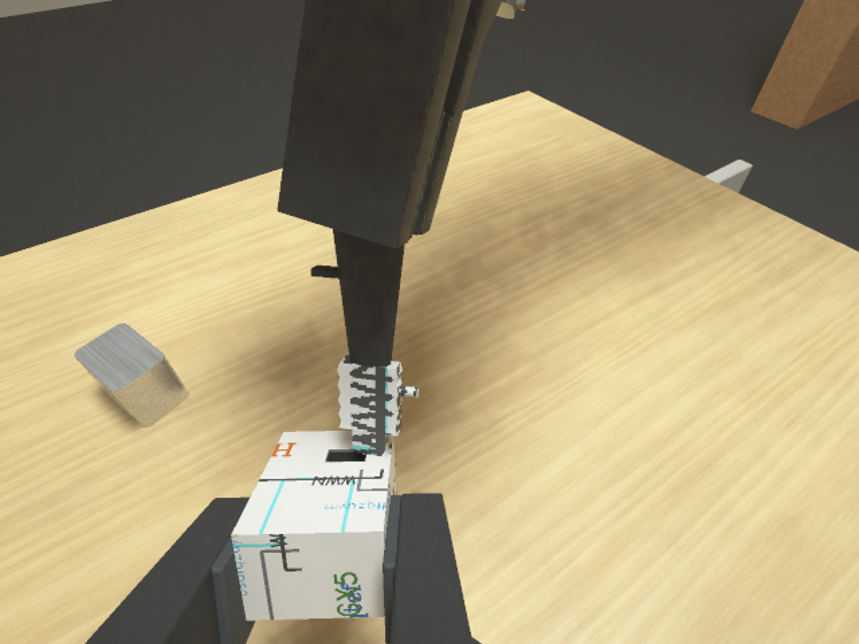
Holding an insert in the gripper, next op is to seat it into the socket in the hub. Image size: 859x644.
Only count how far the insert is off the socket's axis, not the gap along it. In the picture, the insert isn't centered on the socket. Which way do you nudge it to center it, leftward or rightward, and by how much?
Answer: Leftward, 4 mm
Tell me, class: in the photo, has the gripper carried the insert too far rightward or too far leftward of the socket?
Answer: It has carried it too far rightward.
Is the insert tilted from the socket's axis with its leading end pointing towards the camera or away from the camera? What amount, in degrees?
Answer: away, 2 deg
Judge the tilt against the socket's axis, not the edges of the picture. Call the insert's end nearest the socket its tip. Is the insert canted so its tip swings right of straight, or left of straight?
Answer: Left
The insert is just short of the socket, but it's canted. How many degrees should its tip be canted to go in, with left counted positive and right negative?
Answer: -2°
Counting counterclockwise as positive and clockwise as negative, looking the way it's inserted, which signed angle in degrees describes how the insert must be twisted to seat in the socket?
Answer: 12°
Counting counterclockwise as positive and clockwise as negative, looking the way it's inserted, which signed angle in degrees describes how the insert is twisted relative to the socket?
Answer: -12°
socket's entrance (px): (346, 455)
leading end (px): (371, 451)
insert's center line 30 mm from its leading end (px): (369, 288)
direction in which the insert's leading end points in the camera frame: [-0.03, 0.94, 0.35]
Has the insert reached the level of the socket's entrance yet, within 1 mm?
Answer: yes
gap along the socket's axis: 0 mm
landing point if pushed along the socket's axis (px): (371, 452)
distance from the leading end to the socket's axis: 4 mm
